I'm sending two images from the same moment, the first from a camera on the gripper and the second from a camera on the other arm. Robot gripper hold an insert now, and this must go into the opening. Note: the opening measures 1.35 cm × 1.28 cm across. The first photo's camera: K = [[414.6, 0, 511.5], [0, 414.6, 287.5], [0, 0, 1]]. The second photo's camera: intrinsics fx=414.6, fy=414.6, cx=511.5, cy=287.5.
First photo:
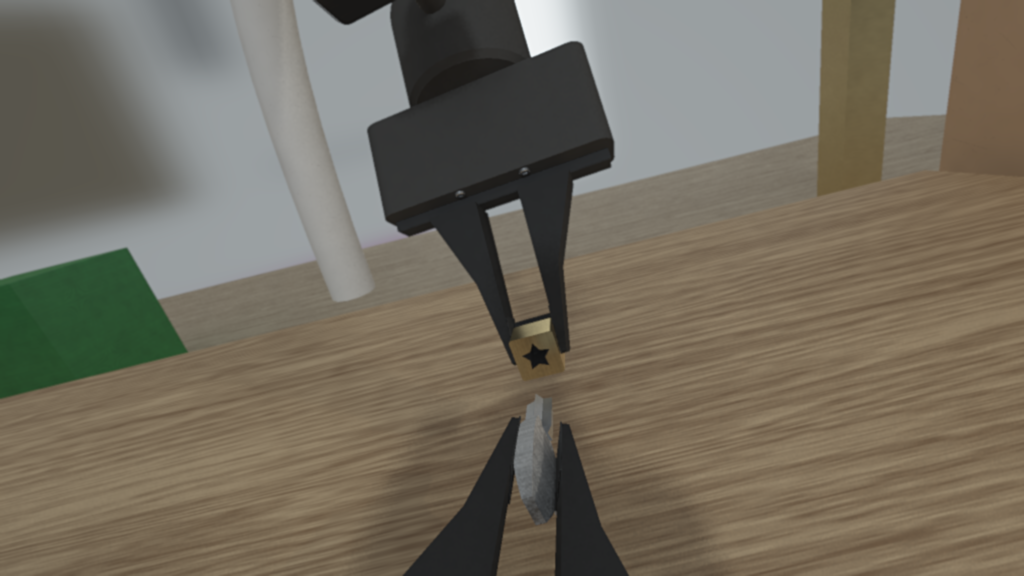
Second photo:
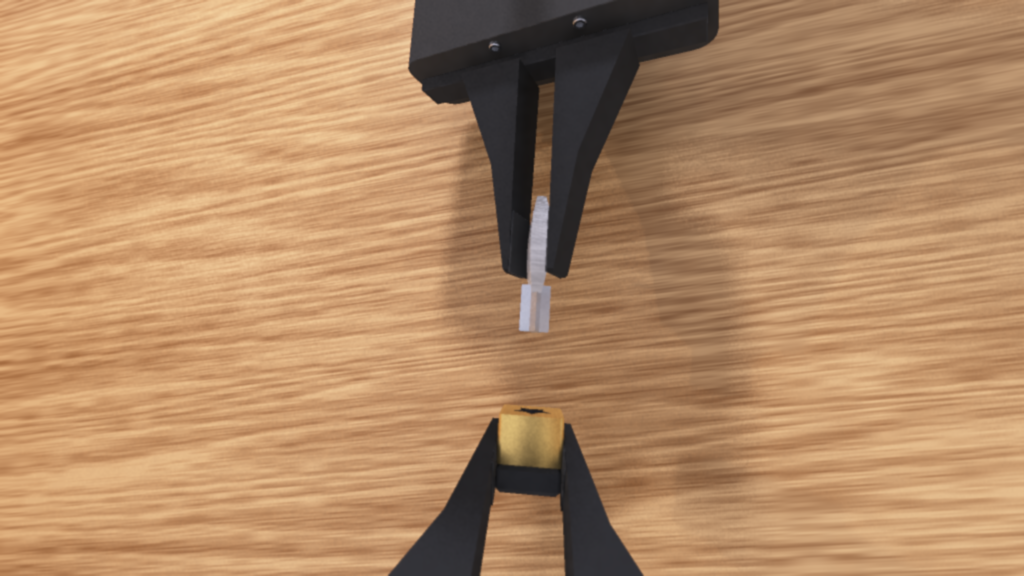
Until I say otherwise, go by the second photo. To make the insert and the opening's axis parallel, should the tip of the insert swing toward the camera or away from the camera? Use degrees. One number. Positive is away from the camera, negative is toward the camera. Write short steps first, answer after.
If it were straight, the insert would be seen about 92° from end-on
It's seen about 94° from end-on
Its rear end leans 94 - 92 = 2° away from the camera, so its tip points toward the camera
Answer: 2

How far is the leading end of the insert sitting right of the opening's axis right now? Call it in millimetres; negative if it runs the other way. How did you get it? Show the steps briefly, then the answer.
Tip at (533, 331), opening at (531, 410)
Gap along the axis ≈ 27.0 mm
Pushed straight in, it lands at (529, 407)
Its miss has a component of 2.9 px left
Scale that way ≈ 2.86 px/mm
Offset = 2.9 / 2.86 = 1.0 mm
Answer: -1.0

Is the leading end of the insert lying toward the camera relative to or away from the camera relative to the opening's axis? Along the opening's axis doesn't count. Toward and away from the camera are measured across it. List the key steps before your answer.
The second photo: tip at (533, 331), opening at (531, 410)
The first photo: tip at (541, 404), opening at (536, 356)
Let g be the gap along the axis, d the offset away from the second photo's camera, and s the offset to the right in the second photo
s ≈ -1.0 mm
In the second photo it looks 27.9 mm out along the axis: 0.99 g + 0.15 d = 27.9
In the first photo it looks 18.5 mm out along the axis: 0.47 g + 0.8 d + 0.38 s = 18.5
Solving: g = 27.0 mm, d = 7.7 mm
Answer: Away

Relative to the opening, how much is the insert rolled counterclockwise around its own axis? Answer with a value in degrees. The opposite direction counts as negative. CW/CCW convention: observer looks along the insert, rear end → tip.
5

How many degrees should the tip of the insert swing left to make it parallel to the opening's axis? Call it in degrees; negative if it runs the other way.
0
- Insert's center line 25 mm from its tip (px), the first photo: (538, 448)
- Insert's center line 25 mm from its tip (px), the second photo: (537, 265)
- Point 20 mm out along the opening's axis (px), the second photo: (535, 351)
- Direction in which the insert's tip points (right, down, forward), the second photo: [-0.06, 0.98, -0.16]
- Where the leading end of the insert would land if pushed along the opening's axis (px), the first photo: (544, 370)

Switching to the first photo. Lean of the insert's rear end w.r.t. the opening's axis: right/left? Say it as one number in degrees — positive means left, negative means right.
-1
